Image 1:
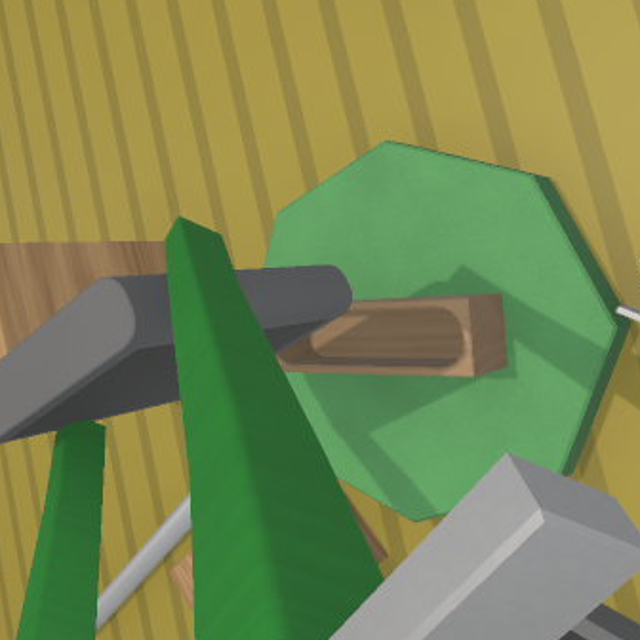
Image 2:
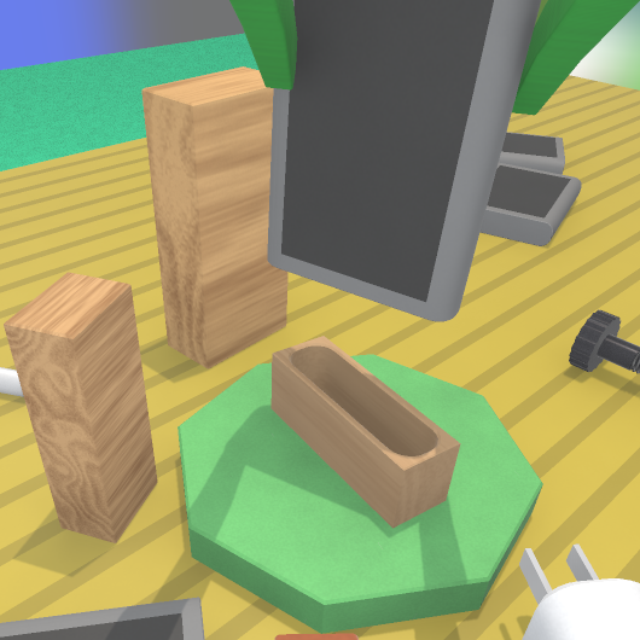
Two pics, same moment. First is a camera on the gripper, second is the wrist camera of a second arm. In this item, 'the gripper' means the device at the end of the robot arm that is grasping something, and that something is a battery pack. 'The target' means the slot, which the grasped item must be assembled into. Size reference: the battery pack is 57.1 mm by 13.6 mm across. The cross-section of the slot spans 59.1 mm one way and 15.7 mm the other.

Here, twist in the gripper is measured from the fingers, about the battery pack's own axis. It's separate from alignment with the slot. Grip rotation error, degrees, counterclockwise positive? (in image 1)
-22°
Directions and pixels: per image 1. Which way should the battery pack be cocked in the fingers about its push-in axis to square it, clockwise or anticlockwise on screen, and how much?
anticlockwise, 22°
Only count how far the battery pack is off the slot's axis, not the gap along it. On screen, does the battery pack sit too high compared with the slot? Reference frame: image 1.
Yes
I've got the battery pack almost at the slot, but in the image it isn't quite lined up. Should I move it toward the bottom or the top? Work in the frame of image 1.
bottom
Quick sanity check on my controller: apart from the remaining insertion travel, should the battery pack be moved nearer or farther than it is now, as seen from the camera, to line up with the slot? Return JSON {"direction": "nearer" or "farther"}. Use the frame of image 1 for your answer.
{"direction": "nearer"}
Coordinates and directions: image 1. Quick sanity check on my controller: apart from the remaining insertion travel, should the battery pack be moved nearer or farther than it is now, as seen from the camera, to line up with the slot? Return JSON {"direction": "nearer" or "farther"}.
{"direction": "nearer"}
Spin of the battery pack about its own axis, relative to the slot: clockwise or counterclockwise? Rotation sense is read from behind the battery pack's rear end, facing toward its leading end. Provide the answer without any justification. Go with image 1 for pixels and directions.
Counterclockwise
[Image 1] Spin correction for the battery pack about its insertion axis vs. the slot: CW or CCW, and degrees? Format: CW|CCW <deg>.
CW 26
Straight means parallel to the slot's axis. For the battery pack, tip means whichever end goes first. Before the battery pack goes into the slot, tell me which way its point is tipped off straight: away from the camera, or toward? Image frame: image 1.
Away
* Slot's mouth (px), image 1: (358, 338)
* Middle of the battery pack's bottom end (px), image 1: (263, 332)
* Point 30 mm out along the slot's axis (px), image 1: (298, 349)
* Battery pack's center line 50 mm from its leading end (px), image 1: (137, 353)
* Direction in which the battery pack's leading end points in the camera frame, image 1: [0.68, -0.04, 0.74]
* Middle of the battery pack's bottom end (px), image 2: (359, 282)
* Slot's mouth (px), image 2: (359, 393)
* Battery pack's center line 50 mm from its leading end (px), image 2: (387, 89)
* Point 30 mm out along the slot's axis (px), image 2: (370, 304)
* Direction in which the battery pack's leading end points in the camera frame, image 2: [-0.05, 0.73, 0.68]
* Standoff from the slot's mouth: 30.3 mm
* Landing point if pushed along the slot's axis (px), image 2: (349, 372)
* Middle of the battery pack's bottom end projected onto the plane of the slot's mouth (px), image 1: (325, 323)
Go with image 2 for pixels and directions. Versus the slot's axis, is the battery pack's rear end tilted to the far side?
No
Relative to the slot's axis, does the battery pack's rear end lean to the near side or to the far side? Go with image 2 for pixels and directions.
Near side
